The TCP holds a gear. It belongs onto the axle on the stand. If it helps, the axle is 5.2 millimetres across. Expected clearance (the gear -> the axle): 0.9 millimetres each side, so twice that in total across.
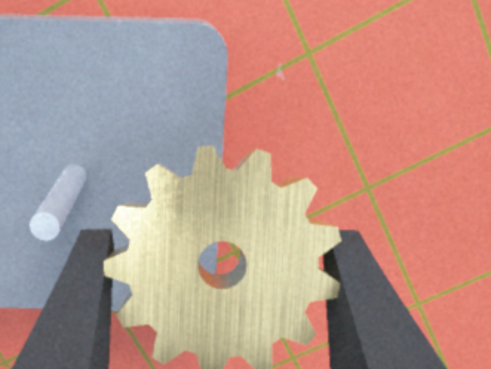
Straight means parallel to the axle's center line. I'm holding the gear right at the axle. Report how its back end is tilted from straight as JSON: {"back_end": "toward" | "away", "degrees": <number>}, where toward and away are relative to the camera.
{"back_end": "toward", "degrees": 14.3}

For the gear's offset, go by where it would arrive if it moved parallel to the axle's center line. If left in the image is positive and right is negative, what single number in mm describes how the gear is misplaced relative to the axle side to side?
-29.9 mm

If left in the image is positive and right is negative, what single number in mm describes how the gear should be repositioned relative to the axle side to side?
+29.9 mm

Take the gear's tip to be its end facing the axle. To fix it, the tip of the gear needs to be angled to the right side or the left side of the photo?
It needs to be angled to the left side.
